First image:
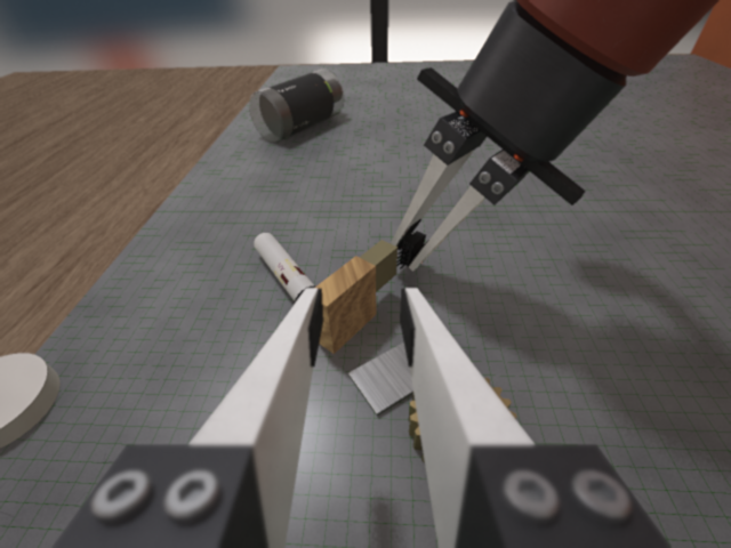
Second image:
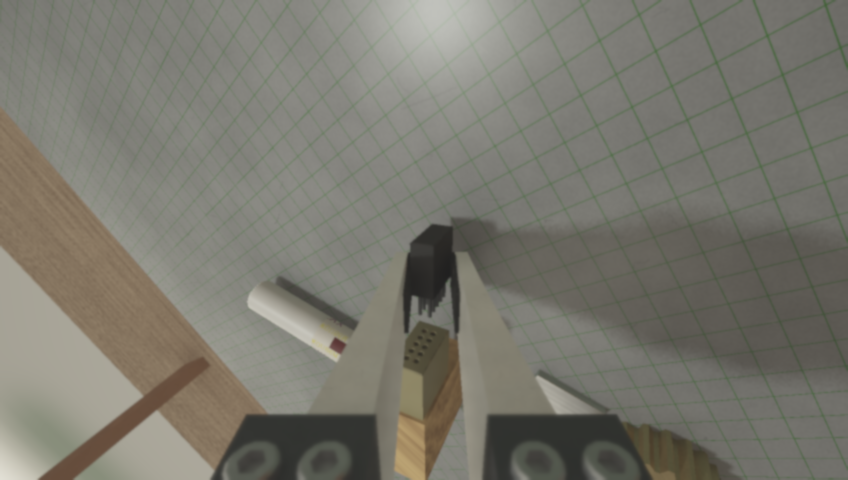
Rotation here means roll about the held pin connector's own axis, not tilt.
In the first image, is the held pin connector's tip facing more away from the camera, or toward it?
toward
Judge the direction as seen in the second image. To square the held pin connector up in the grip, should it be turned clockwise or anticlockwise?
anticlockwise
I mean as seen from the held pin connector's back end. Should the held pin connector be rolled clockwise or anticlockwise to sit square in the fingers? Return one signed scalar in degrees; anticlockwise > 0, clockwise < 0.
22
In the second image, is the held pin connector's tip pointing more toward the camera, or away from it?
away
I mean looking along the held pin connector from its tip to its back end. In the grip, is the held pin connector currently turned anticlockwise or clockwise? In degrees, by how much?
22° anticlockwise
